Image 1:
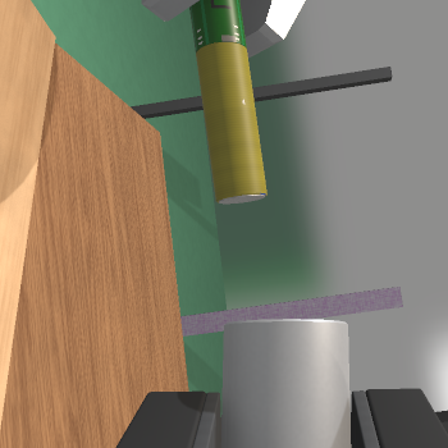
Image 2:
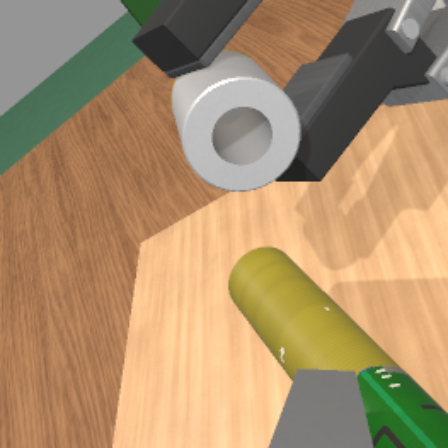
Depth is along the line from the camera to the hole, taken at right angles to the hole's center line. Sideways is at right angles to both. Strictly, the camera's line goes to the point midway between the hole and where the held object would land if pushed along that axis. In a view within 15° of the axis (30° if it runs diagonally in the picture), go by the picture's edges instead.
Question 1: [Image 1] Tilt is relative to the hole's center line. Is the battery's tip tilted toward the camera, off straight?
No.
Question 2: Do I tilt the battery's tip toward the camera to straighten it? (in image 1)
Yes.
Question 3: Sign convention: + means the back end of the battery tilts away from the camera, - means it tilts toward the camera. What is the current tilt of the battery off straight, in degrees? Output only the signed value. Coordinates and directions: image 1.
-9
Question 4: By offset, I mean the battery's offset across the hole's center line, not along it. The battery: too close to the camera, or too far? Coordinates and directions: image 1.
Too far
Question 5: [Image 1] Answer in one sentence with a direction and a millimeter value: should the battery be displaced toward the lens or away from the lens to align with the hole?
It should be displaced 11 mm toward the lens.
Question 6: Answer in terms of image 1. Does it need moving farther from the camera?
No.
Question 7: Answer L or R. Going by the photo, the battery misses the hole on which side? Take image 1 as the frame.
L
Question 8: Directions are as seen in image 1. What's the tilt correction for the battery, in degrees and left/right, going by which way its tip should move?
8° left
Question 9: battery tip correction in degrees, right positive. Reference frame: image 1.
-8
